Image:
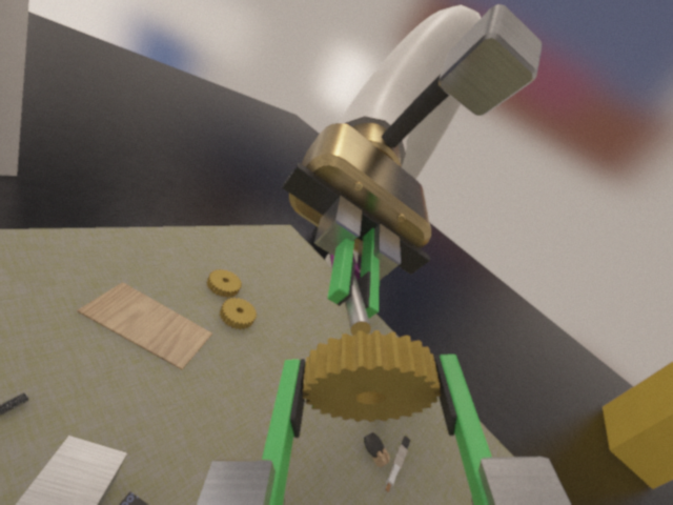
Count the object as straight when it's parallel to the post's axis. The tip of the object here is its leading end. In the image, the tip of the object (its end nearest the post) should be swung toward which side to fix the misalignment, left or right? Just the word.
left
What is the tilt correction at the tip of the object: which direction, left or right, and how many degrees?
Left, 11°
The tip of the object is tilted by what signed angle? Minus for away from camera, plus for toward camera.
+18°
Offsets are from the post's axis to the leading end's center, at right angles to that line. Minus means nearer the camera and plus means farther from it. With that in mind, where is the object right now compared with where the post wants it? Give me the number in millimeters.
+1.6 mm
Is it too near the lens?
No
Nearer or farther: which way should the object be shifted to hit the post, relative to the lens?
Nearer
